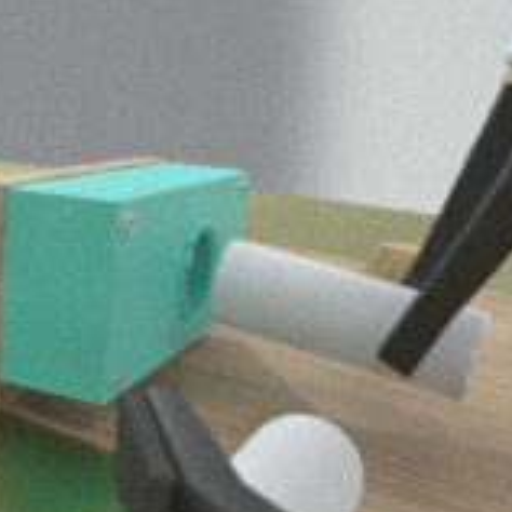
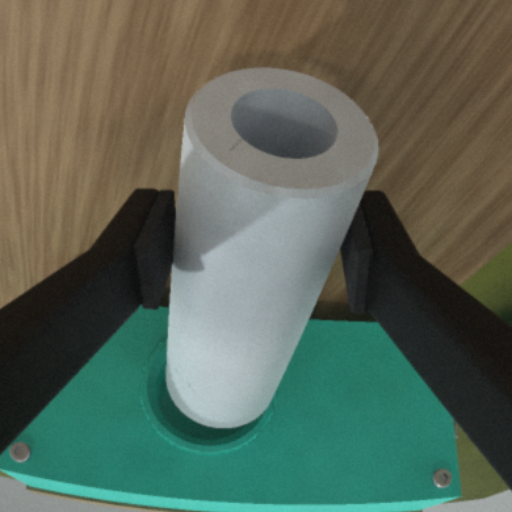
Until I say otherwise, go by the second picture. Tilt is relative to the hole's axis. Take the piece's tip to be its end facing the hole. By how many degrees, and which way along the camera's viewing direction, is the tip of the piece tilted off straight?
6.2° toward the camera
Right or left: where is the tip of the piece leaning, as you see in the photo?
left
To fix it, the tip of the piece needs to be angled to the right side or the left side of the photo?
It needs to be angled to the right side.
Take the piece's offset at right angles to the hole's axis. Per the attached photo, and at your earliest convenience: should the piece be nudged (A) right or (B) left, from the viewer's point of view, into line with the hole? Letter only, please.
B
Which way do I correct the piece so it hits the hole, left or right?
left
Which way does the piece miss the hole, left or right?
right
